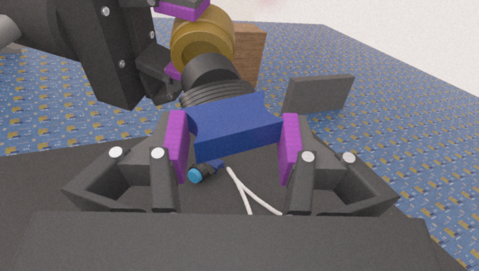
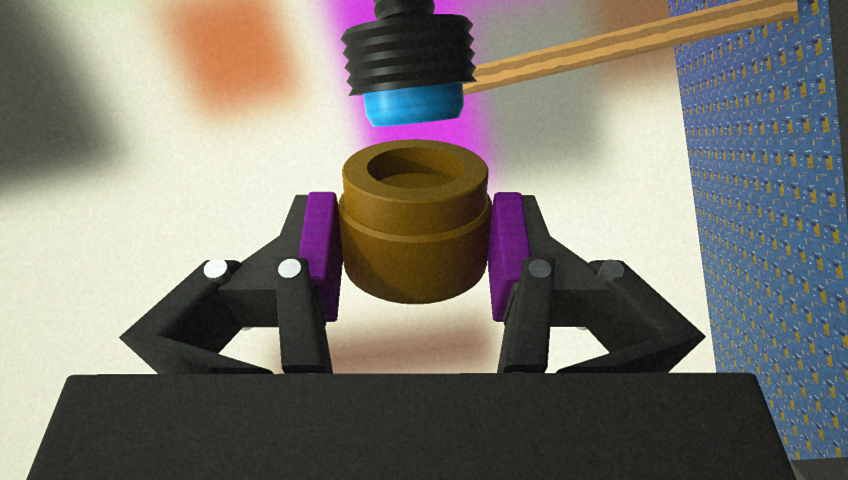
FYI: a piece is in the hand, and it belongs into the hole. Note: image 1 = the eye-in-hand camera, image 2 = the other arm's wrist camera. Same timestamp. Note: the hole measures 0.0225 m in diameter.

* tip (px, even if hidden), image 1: [204, 70]
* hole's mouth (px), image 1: [202, 58]
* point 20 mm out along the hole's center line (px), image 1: [200, 83]
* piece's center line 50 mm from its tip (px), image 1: [237, 133]
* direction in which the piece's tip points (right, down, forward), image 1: [-0.35, -0.67, 0.66]
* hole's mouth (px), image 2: [415, 166]
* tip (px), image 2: [416, 121]
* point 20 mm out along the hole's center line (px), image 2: [415, 79]
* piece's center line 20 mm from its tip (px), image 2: [406, 26]
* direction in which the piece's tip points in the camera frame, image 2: [0.10, 0.96, 0.25]
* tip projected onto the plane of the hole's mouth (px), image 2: [416, 163]
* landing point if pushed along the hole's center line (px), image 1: [205, 59]

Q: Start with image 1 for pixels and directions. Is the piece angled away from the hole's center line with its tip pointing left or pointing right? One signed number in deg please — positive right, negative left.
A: -17.4

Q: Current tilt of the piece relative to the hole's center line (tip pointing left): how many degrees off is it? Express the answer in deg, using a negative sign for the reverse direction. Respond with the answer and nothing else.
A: 17.4

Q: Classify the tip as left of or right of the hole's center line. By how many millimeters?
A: right, 1.8 mm

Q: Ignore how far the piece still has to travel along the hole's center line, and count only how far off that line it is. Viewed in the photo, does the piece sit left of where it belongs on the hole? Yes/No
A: No

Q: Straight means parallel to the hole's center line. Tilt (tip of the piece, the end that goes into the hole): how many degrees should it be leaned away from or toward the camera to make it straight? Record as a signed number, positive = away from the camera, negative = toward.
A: -8.4°
